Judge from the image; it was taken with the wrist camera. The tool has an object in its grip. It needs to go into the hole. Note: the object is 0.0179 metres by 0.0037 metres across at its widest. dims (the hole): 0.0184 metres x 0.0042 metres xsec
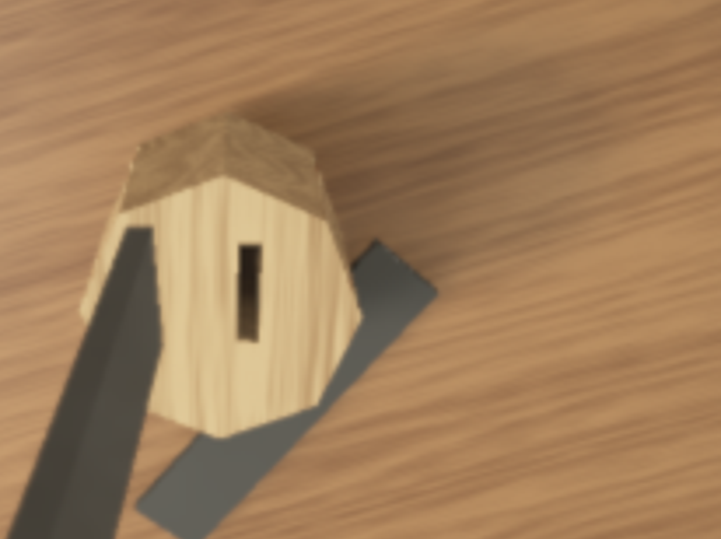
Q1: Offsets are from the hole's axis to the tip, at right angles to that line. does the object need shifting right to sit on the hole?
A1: yes
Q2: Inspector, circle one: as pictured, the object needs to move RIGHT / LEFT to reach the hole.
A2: Right
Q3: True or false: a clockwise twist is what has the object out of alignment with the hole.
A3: False
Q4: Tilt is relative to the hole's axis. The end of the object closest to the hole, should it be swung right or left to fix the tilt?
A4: It should be swung left.
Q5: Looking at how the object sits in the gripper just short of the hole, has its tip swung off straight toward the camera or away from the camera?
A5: Its tip has swung 3° toward the camera.
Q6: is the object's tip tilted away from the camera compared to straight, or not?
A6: no
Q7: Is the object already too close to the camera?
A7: Yes
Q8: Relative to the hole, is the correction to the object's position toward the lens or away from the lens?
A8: Away from the lens
